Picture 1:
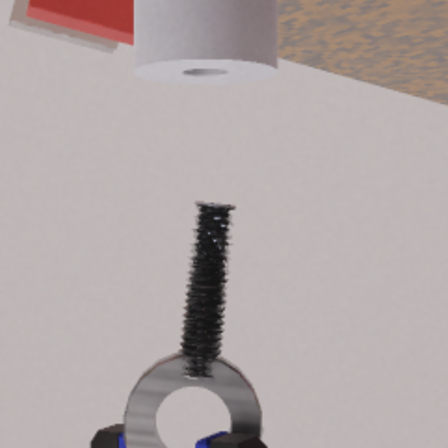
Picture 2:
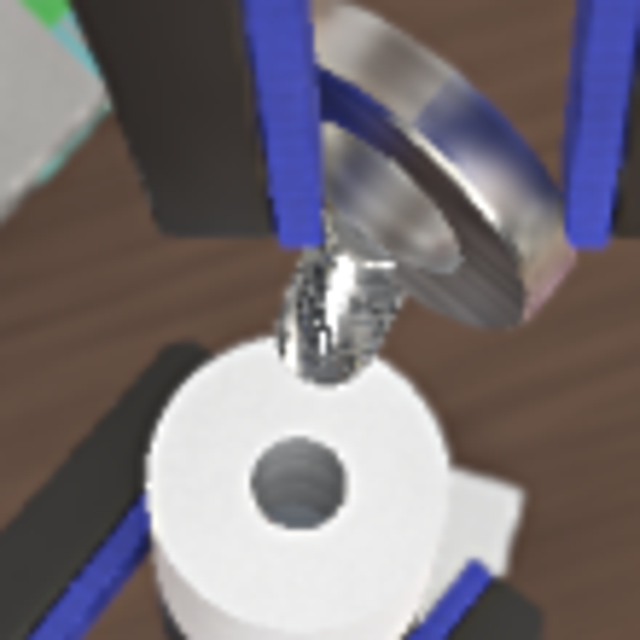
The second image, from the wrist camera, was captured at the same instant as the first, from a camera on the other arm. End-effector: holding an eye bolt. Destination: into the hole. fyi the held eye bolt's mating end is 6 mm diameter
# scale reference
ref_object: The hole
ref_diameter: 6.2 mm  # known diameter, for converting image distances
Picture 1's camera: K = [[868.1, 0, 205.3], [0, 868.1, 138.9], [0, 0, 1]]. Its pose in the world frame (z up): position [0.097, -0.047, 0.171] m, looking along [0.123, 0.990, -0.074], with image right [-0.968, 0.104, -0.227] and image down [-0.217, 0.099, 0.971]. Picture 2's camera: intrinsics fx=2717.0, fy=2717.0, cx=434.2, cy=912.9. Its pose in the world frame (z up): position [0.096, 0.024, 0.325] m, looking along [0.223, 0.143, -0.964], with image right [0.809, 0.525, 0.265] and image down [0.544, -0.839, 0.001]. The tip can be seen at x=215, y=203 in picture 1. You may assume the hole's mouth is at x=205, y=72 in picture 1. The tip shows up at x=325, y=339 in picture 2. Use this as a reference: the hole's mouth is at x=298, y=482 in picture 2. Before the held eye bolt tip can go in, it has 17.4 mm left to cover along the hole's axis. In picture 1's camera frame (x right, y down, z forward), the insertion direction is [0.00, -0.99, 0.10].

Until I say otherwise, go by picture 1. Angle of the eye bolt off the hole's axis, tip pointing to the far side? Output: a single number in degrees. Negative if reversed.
-1

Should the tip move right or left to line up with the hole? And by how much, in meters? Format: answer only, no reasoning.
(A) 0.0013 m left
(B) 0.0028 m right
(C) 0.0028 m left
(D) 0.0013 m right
A

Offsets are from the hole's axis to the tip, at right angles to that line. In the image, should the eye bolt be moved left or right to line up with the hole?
Left

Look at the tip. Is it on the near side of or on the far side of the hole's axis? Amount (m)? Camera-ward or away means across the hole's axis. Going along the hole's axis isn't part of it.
0.0035 m to the far side

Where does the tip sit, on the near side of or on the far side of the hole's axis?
Far side

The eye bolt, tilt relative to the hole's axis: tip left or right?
Right
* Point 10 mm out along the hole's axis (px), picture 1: x=205, y=147
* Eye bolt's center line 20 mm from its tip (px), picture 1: x=200, y=352
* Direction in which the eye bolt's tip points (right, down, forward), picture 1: [0.10, -0.99, 0.09]
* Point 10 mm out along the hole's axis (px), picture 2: x=302, y=436
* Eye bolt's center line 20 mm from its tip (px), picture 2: x=372, y=231
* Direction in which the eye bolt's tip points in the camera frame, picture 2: [-0.16, 0.07, 0.98]
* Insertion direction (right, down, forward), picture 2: [-0.07, 0.12, 0.99]
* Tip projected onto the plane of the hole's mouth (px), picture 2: x=316, y=429
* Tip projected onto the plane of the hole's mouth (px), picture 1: x=215, y=77
